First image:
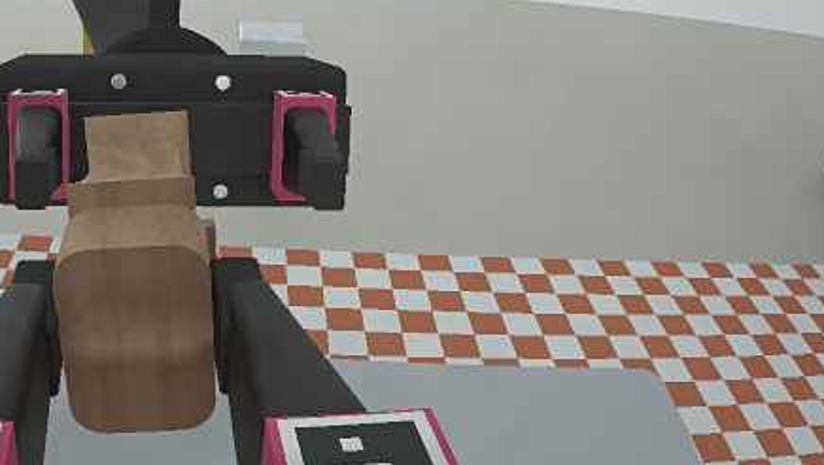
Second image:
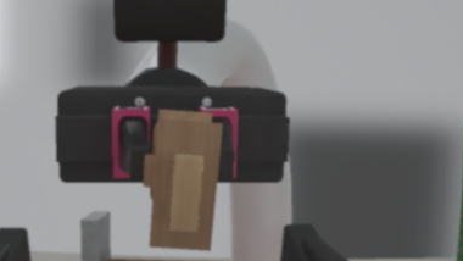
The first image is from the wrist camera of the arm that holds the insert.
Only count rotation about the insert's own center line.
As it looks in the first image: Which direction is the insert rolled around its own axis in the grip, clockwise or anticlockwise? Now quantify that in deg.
4° anticlockwise

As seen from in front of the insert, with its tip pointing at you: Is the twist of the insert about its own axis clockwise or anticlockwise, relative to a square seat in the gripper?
Clockwise

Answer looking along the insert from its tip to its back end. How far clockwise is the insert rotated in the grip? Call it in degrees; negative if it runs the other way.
4

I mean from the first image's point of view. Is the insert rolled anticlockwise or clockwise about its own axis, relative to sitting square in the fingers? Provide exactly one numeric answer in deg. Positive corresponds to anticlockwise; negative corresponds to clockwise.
4
